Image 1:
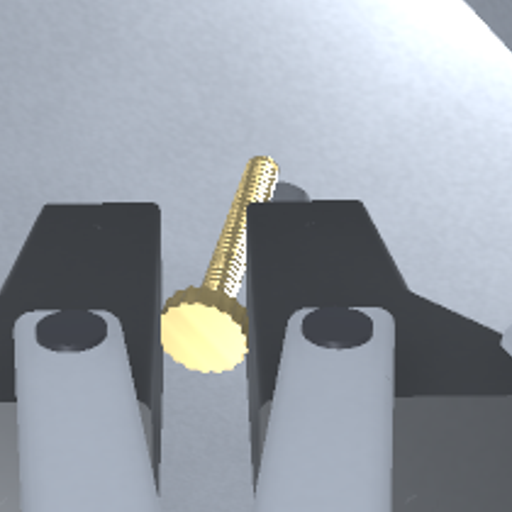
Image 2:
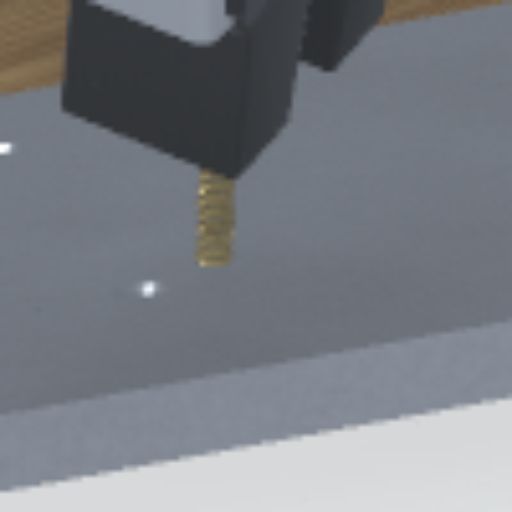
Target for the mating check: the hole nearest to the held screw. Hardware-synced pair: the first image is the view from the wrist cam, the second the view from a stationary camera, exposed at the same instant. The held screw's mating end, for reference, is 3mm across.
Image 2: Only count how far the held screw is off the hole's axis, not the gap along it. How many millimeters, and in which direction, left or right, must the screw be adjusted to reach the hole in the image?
6.2 mm, left
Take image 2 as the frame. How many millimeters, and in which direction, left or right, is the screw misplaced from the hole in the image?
6.2 mm, right
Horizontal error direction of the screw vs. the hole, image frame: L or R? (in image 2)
R
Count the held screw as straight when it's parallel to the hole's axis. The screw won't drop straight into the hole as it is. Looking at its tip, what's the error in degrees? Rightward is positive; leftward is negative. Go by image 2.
-9°
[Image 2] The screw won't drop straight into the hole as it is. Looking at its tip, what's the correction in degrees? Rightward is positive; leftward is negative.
+9°
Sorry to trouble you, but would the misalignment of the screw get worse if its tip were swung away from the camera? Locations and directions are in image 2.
Yes
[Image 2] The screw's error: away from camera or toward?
Toward the camera.
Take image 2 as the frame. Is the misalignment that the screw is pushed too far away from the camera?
No
